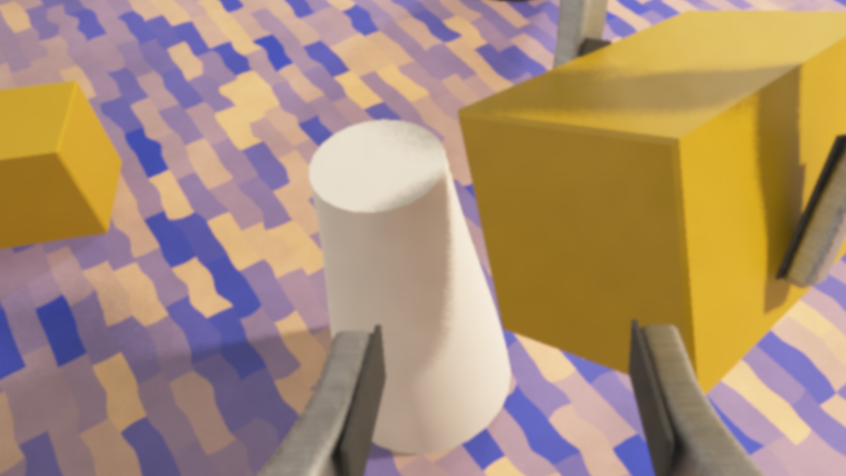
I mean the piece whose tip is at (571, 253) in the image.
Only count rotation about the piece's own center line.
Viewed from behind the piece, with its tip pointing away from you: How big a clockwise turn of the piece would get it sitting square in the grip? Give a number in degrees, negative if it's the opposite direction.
-15.8
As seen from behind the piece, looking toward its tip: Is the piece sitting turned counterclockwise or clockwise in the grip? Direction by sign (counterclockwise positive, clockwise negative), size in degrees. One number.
-15.8
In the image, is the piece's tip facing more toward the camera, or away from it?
toward
